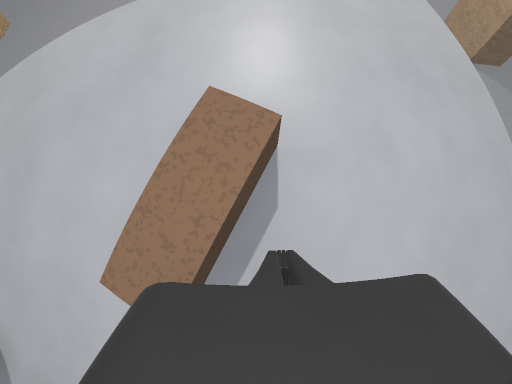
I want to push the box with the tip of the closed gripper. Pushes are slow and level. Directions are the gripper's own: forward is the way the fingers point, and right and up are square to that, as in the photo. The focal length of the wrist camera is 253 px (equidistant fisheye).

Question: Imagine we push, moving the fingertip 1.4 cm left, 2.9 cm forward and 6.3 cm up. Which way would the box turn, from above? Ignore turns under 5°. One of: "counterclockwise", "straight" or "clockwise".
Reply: counterclockwise

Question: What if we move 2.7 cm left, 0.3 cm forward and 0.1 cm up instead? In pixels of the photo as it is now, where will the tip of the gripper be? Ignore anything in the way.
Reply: (230, 253)

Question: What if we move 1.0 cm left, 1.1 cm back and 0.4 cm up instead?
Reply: (262, 261)

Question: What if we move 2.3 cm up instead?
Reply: (281, 217)

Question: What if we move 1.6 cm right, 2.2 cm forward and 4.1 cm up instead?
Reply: (306, 175)
